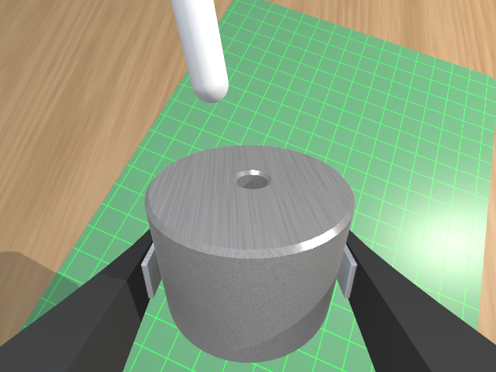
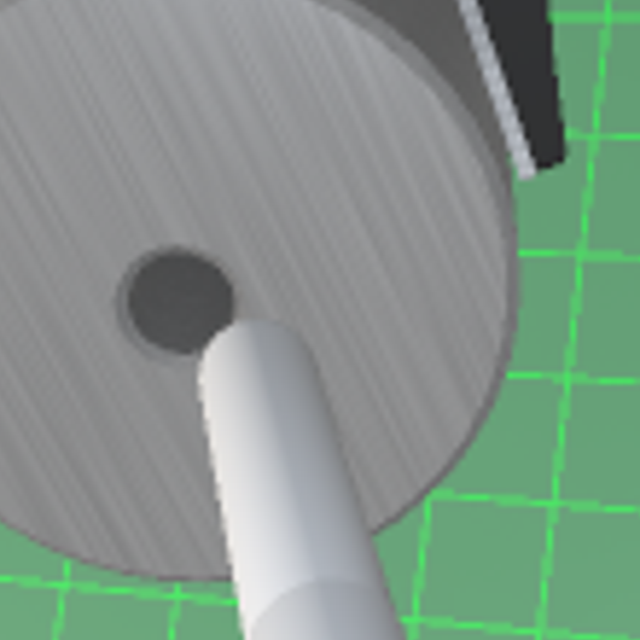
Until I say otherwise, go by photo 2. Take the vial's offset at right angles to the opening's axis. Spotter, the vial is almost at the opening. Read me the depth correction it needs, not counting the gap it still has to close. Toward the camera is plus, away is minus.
-6.7 mm
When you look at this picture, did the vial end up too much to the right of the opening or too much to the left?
right
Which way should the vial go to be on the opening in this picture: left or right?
left
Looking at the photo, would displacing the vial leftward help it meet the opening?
Yes
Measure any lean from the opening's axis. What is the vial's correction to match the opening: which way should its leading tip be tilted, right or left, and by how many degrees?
Right, 10 degrees
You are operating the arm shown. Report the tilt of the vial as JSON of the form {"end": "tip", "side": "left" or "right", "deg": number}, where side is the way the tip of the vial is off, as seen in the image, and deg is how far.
{"end": "tip", "side": "left", "deg": 10}
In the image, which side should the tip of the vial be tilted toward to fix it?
Right
